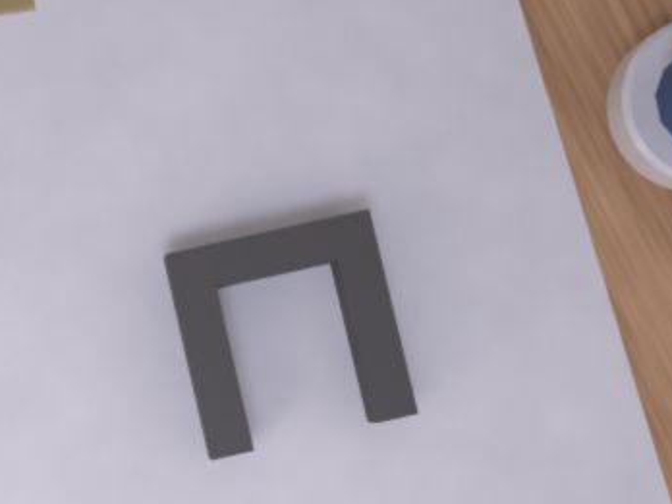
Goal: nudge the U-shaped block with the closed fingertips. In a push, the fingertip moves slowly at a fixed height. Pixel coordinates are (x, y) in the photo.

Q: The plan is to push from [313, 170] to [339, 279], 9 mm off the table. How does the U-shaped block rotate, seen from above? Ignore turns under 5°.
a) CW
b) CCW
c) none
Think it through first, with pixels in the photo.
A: In the photo, it goes mostly down.
The center of mass is at [283, 316].
The push's line passes right of the center of mass.
Pushing down, right of the center of mass, turns it clockwise.
Answer: a
